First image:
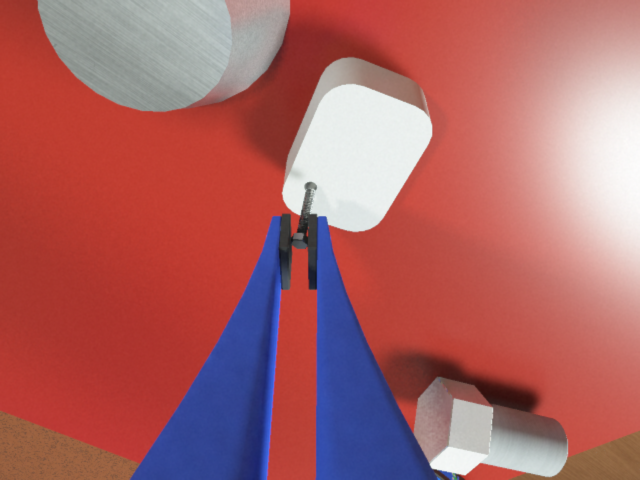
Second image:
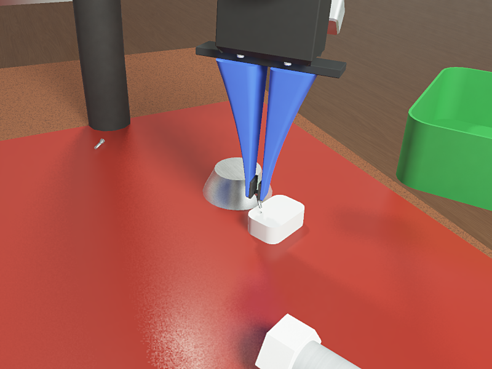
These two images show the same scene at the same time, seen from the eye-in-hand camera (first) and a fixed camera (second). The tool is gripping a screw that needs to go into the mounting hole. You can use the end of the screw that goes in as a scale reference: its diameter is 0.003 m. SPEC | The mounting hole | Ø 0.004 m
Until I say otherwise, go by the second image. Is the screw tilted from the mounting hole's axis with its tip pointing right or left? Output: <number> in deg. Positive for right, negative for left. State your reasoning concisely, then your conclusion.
Tip at (260, 207)
10 mm back along its center line: (258, 199)
If it were straight, that would be at (261, 197)
The difference has a component of 2.4 px left
At about 1.21 px/mm, that's 2.4 / 1.21 = 2.0 mm
Its rear end leans asin(2.0 / 10) = 12° that way, so its tip points right
Answer: 12
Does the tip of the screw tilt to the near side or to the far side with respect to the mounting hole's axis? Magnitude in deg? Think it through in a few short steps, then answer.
Tip at (260, 207)
10 mm back along its center line: (258, 199)
If it were straight, that would be at (261, 197)
The difference has a component of 1.4 px to the near side
At about 0.65 px/mm, that's 1.4 / 0.65 = 2.2 mm
Its rear end leans asin(2.2 / 10) = 13° that way, so its tip points to the far side
Answer: 13 degrees to the far side
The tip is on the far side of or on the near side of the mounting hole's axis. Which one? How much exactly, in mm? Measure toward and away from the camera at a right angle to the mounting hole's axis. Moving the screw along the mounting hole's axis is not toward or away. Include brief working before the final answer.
The second image: tip at (260, 207), mounting hole at (259, 212)
The first image: tip at (310, 190), mounting hole at (310, 187)
Let g be the gap along the axis, d the offset away from the second image's camera, and s the offset to the right in the second image
s ≈ 0.6 mm
In the second image it looks 4.1 mm out along the axis: 0.83 g + 0.56 d = 4.1
In the first image it looks 1.1 mm out along the axis: 0.59 g - 0.75 d - 0.29 s = 1.1
Solving: g = 4.0 mm, d = 1.4 mm
Answer: 1.4 mm to the far side
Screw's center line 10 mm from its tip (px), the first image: (304, 218)
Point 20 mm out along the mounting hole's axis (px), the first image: (307, 230)
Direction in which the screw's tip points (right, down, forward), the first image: [0.16, -0.83, 0.53]
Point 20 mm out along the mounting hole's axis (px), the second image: (260, 192)
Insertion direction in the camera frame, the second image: [-0.02, 0.86, 0.52]
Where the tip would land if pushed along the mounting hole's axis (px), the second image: (260, 211)
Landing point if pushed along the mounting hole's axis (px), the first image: (311, 182)
